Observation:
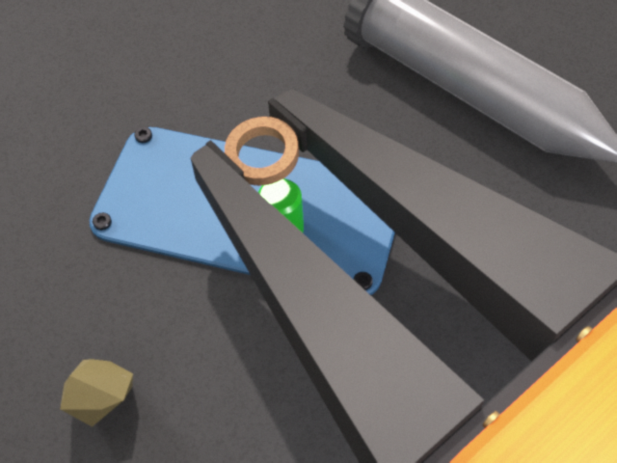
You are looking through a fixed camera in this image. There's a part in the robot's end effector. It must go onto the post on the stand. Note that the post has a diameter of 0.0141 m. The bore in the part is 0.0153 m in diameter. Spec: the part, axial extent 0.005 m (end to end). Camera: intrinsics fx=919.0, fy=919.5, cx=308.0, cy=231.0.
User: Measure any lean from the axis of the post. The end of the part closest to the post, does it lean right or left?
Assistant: It leans right.
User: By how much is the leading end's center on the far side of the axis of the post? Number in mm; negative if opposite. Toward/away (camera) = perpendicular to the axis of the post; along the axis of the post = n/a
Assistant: 9
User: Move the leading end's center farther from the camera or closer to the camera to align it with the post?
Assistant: closer
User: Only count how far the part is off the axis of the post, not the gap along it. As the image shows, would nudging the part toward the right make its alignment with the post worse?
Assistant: No
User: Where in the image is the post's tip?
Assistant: [279, 194]
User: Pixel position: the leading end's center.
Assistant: [263, 155]
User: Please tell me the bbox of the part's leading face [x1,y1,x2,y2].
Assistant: [227, 125, 298, 186]
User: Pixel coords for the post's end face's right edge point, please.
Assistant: [297, 192]
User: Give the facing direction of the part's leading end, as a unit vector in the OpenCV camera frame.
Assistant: [0.10, 0.48, 0.87]
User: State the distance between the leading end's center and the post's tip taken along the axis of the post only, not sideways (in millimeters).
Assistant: 8
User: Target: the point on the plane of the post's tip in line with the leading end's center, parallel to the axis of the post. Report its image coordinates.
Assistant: [264, 171]
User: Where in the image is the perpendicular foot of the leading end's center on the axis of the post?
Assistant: [277, 178]
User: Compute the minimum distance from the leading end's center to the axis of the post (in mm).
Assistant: 10
